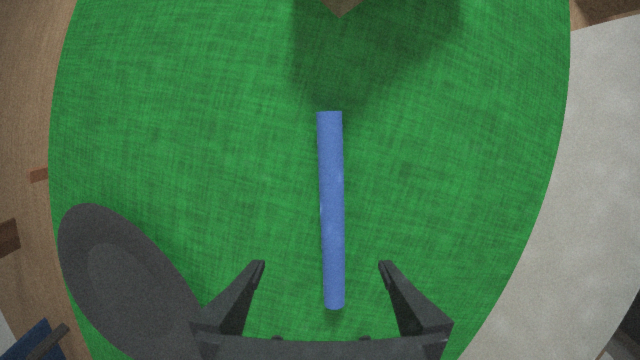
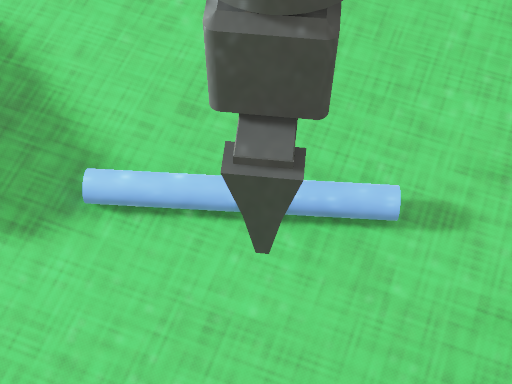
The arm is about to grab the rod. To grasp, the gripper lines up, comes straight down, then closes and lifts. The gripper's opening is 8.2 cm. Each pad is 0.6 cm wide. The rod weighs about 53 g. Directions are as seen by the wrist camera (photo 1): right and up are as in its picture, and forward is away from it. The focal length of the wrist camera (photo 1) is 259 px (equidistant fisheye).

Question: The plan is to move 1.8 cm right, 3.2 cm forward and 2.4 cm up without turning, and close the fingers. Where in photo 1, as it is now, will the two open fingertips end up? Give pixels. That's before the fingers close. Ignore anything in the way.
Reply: [293, 223] and [391, 223]

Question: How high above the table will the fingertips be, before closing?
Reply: 1.8 cm

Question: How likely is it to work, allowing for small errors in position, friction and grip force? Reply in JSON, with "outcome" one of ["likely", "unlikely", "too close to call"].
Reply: {"outcome": "unlikely"}
